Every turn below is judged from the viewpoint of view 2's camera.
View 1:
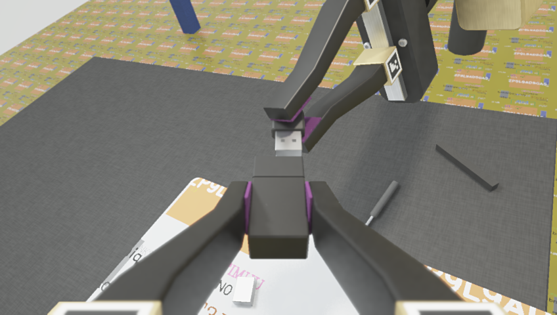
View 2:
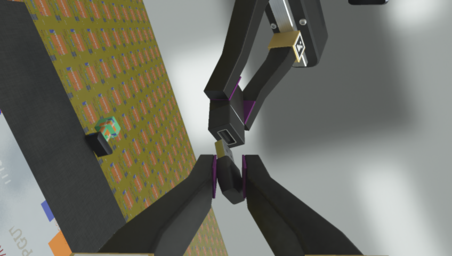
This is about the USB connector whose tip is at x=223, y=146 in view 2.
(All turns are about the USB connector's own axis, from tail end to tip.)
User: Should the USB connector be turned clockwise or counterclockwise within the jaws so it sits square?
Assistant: clockwise

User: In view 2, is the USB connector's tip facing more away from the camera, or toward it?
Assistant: away
